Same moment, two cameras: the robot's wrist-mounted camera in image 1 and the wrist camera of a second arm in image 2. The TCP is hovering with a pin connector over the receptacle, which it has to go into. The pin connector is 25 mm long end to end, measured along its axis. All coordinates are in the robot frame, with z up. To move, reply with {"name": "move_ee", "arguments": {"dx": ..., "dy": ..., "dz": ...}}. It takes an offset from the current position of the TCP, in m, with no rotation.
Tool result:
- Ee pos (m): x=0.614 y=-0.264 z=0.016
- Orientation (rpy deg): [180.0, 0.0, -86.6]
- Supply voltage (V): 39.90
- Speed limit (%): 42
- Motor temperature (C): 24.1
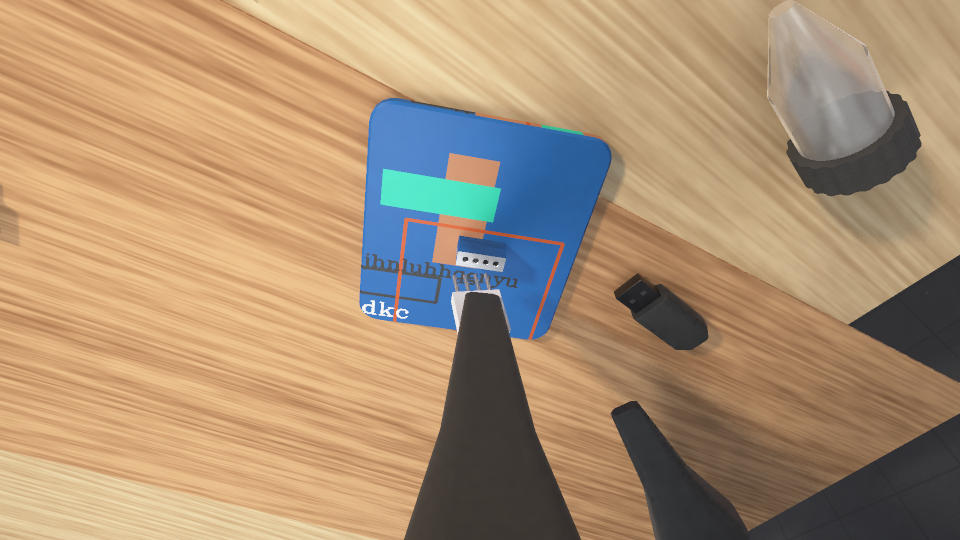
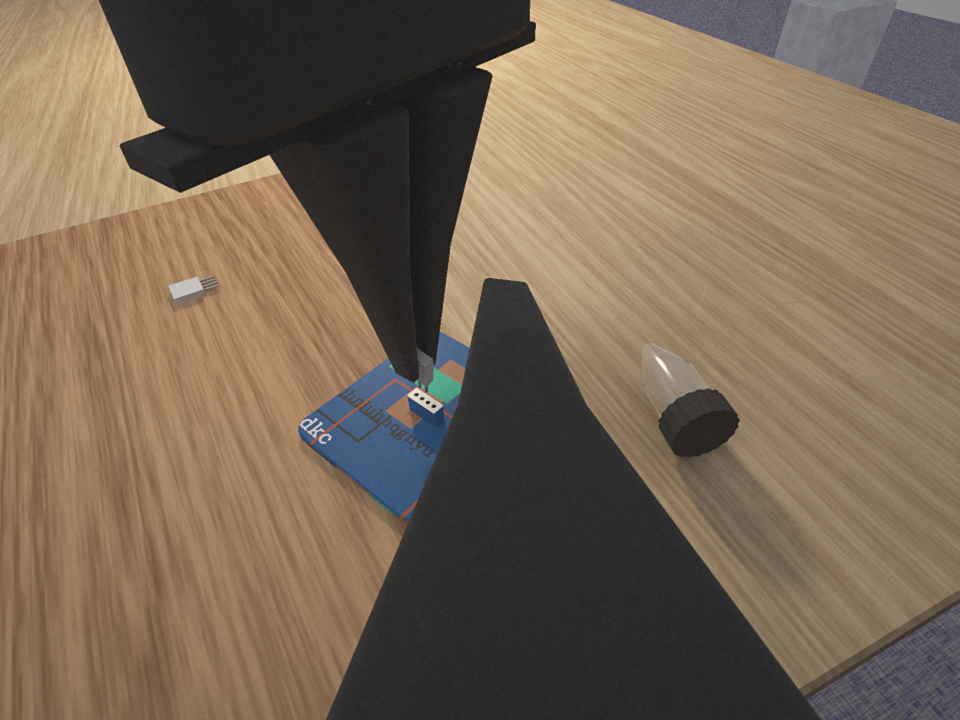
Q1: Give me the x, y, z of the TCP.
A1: x=0.614 y=-0.264 z=0.016

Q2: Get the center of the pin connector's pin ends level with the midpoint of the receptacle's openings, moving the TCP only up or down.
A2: {"name": "move_ee", "arguments": {"dx": 0.000, "dy": 0.000, "dz": -0.008}}

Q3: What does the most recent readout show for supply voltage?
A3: 39.90 V
